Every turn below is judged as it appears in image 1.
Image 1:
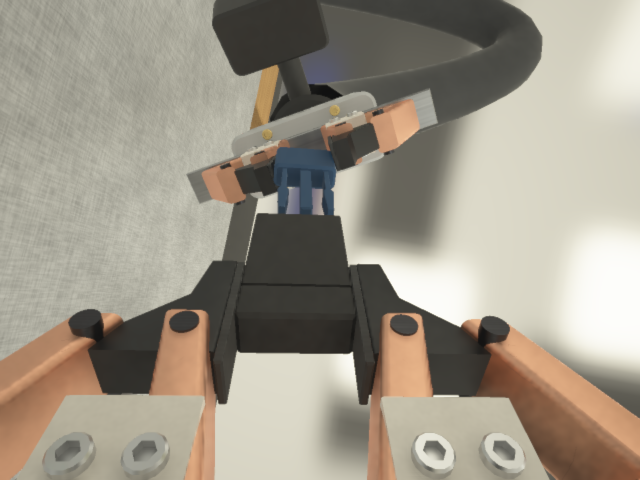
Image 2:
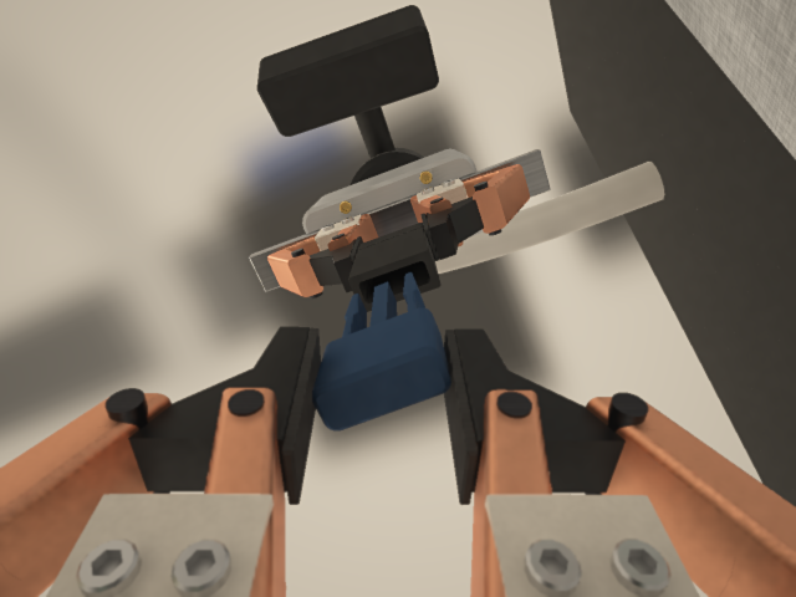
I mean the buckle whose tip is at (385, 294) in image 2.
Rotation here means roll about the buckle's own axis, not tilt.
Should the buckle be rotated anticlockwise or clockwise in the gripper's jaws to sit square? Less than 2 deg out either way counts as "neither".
anticlockwise

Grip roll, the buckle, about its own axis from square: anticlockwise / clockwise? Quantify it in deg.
24 deg clockwise
